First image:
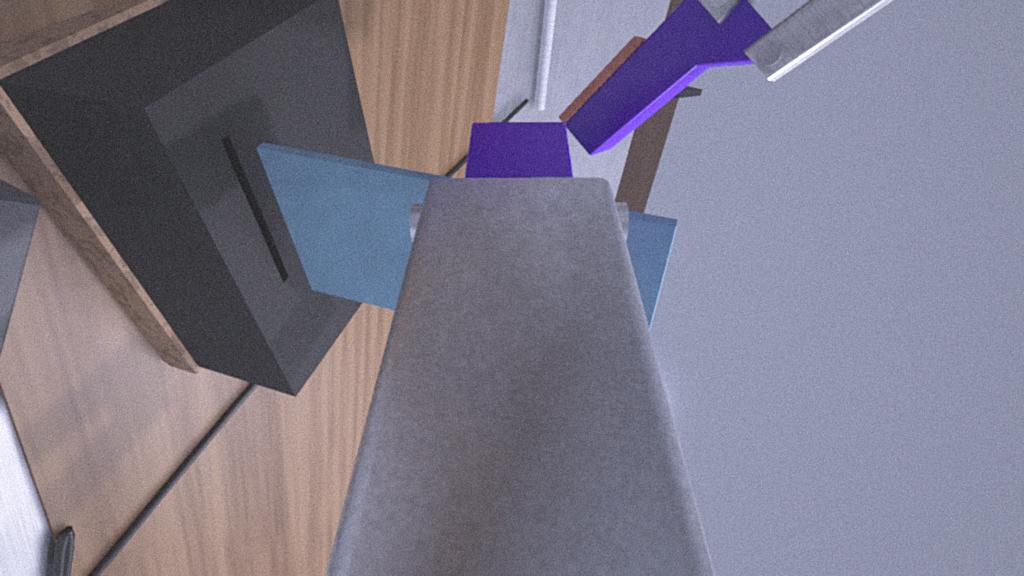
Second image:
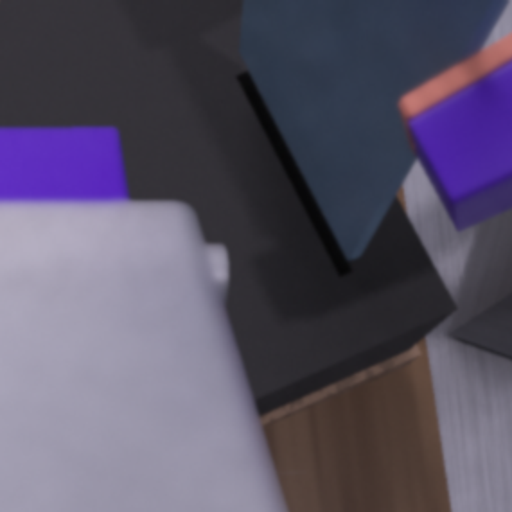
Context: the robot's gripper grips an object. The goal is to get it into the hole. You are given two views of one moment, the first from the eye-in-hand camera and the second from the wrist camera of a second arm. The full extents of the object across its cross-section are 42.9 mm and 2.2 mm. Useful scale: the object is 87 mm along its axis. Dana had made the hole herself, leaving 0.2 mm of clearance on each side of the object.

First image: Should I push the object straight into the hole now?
Yes. It's lined up and straight, so push it straight in.
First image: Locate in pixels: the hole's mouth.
x=259, y=216
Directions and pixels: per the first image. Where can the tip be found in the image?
x=289, y=224
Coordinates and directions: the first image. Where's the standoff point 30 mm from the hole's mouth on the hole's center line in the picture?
x=369, y=242
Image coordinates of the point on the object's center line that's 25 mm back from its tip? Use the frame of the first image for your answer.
x=383, y=245
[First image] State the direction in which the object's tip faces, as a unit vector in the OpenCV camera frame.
[-0.95, -0.22, 0.23]
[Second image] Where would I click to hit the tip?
x=298, y=151
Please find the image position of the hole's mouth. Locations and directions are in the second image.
x=292, y=171
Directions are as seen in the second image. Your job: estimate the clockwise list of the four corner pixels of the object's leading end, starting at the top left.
x=239, y=52, x=250, y=46, x=360, y=256, x=348, y=261
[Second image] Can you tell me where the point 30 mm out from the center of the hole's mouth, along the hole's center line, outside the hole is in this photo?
x=314, y=92
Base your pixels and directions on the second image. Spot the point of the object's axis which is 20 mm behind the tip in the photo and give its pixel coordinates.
x=312, y=97
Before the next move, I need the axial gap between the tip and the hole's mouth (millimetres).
8.6
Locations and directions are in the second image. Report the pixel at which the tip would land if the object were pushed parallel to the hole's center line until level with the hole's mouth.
x=292, y=171
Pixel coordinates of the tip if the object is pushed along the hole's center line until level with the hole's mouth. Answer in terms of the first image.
x=259, y=217
